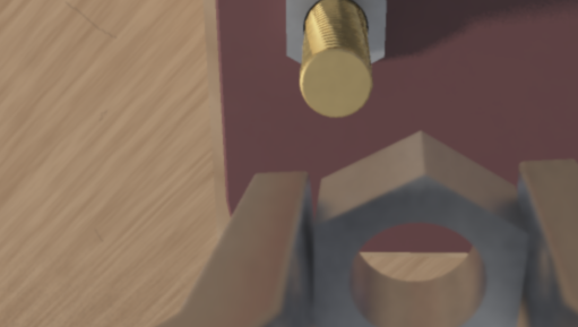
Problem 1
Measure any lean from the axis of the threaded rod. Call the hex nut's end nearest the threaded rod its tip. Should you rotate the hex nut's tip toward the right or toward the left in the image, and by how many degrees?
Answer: Toward the left, 3°
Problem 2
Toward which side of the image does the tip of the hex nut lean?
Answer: Right
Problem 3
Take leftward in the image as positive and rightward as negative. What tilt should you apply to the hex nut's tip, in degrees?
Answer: 3°
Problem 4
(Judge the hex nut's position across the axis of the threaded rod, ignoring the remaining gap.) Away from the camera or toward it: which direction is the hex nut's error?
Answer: Toward the camera.
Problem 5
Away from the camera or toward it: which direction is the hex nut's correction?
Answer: Away from the camera.
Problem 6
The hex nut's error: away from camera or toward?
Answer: Toward the camera.
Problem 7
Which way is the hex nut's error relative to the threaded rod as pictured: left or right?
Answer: Right
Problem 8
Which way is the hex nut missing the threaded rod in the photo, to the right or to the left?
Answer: It's missing it to the right.
